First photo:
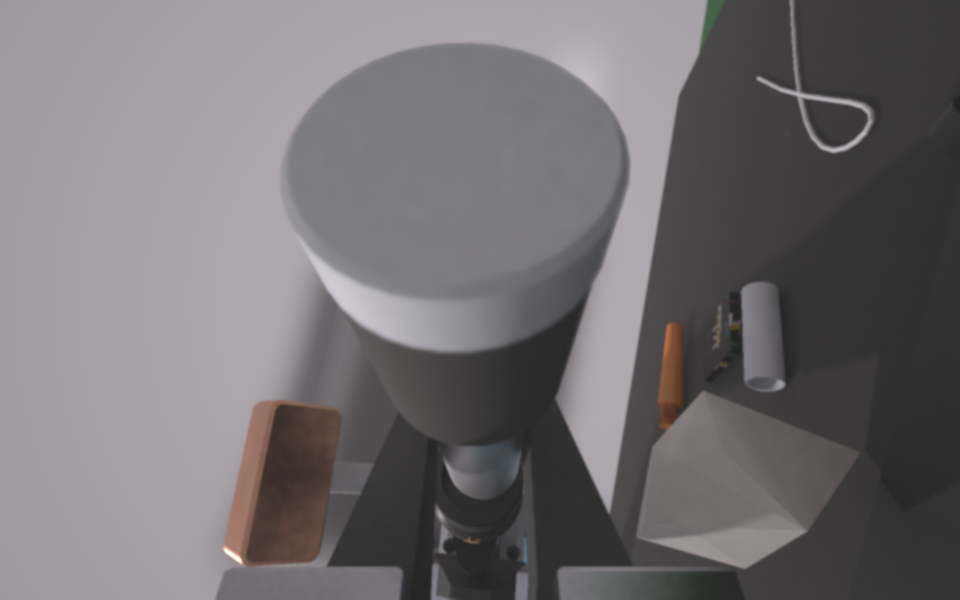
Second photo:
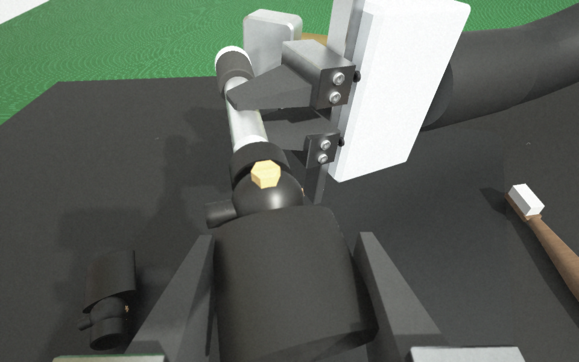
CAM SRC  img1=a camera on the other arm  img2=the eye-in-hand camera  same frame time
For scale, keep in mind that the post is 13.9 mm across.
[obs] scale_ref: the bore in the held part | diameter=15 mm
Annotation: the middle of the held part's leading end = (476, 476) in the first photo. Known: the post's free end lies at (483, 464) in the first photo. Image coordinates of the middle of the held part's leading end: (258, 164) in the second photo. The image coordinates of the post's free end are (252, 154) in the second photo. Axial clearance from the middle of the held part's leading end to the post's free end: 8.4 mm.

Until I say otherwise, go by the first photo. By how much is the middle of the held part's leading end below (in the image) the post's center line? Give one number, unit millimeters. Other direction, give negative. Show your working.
Leading end at (476, 476), post at (483, 464)
Gap along the axis ≈ 8.4 mm
Pushed straight on, it lands at (475, 467)
Its miss has a component of 3.6 px down in the image
Scale that way ≈ 5.16 px/mm
Offset = 3.6 / 5.16 = 0.7 mm
Answer: 0.7

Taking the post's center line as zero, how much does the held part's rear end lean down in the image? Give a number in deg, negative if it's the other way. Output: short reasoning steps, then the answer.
Leading end at (476, 476)
50 mm back along its center line: (479, 511)
If it were straight, that would be at (481, 508)
The difference has a component of 2.9 px down in the image
At about 3.58 px/mm, that's 2.9 / 3.58 = 0.8 mm
Its rear end leans asin(0.8 / 50) = 1° that way, so its leading end points up in the image
Answer: 1

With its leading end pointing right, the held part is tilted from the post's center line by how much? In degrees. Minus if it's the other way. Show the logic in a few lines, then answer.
Leading end at (476, 476)
50 mm back along its center line: (479, 511)
If it were straight, that would be at (481, 508)
The difference has a component of 2.7 px left
At about 3.33 px/mm, that's 2.7 / 3.33 = 0.8 mm
Its rear end leans asin(0.8 / 50) = 1° that way, so its leading end points right
Answer: 1
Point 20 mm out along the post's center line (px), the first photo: (485, 482)
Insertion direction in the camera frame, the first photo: [-0.03, -0.50, -0.87]
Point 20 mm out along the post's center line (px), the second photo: (261, 191)
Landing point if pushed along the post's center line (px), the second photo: (254, 150)
